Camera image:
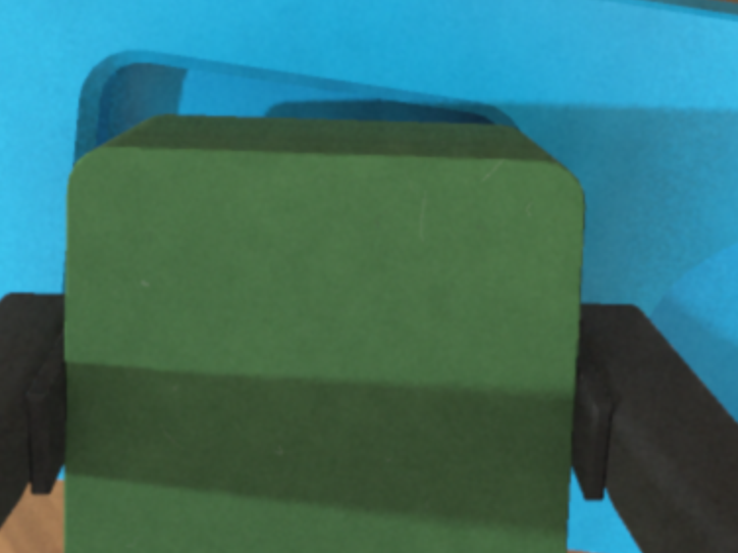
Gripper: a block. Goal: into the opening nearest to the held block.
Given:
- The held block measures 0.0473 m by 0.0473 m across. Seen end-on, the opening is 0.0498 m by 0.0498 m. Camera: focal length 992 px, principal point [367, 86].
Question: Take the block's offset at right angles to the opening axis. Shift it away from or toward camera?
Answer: Toward
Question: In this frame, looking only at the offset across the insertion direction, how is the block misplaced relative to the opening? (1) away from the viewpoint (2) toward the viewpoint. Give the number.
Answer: 1
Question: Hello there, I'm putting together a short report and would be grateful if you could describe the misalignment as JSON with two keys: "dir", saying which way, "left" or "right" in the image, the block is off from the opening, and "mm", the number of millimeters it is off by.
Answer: {"dir": "right", "mm": 6.1}
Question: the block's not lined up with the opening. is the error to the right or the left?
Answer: to the right
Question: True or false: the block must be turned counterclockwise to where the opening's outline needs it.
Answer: False
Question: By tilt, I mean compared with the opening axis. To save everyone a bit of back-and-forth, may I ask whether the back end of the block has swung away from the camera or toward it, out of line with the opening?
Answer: Toward
